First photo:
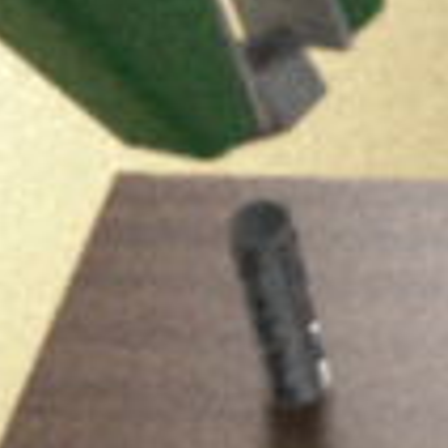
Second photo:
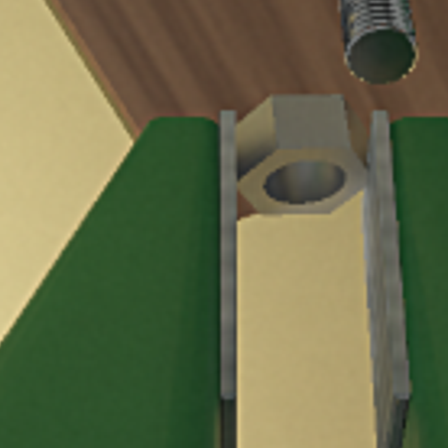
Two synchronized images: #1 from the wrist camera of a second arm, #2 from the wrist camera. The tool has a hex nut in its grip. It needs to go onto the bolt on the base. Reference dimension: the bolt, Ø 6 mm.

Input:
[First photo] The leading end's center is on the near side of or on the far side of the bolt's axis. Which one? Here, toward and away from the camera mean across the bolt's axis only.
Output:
far side
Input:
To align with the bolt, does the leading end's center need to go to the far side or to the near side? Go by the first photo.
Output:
near side
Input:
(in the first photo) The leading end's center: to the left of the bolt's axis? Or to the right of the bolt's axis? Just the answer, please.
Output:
right
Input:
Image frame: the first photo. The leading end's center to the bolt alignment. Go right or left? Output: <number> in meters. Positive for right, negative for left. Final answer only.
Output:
-0.0034
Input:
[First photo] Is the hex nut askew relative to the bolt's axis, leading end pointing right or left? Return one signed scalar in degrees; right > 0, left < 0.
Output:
+17.0
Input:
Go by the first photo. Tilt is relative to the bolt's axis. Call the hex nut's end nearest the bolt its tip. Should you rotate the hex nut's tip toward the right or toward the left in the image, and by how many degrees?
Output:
Toward the left, 17.0°
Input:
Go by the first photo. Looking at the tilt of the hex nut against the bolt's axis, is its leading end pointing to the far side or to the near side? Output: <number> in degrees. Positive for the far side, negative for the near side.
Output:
-10.3
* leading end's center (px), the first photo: (275, 109)
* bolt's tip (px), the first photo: (259, 222)
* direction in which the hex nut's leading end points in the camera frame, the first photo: [0.51, 0.77, 0.37]
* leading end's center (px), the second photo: (297, 127)
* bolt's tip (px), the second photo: (381, 57)
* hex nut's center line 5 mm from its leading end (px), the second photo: (304, 181)
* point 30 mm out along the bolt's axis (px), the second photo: (414, 315)
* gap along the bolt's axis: 0.0063 m
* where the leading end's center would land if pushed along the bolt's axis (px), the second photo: (294, 80)
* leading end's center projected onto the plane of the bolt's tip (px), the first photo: (287, 166)
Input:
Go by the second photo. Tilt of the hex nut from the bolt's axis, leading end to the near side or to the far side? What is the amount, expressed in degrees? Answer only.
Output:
near side, 19.6°
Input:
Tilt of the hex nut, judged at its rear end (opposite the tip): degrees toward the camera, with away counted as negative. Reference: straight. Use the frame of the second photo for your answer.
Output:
-19.6°
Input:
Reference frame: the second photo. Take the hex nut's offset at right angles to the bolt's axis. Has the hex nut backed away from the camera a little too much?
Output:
Yes
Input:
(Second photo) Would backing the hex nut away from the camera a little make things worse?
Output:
Yes
